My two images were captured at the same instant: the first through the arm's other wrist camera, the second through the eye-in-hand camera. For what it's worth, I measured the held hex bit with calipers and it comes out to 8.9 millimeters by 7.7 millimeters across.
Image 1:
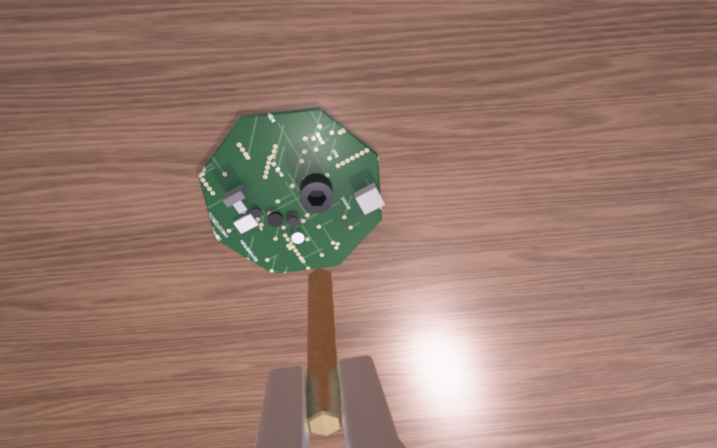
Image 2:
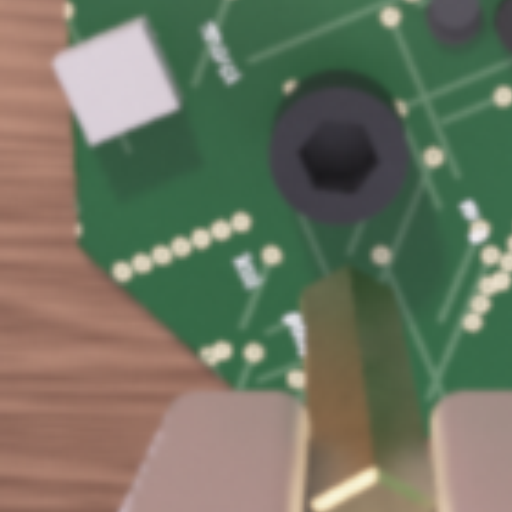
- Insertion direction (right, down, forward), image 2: [-0.01, -0.30, 0.95]
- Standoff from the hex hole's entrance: 63 mm
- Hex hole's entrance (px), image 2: [338, 157]
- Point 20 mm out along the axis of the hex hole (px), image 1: [318, 218]
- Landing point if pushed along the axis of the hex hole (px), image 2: [344, 154]
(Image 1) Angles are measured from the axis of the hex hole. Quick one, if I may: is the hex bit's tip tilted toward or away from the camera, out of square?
Toward
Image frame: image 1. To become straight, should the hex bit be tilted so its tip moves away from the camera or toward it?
It should be tilted so its tip moves away from the camera.
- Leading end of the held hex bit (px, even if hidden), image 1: [320, 277]
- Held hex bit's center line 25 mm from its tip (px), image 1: [321, 330]
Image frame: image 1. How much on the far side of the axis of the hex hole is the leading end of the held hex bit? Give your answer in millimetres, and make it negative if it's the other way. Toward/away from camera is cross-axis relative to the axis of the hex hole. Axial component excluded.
0
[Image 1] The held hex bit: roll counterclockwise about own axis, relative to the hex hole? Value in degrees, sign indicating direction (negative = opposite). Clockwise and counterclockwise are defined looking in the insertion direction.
-23
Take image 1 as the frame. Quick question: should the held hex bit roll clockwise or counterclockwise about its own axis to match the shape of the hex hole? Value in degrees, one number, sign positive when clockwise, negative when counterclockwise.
-23
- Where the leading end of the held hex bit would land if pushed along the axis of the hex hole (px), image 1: [315, 199]
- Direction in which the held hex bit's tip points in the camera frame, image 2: [-0.04, -0.26, 0.96]
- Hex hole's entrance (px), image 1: [316, 198]
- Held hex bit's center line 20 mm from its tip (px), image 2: [355, 378]
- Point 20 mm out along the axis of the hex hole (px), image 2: [339, 198]
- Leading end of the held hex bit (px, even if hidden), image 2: [348, 313]
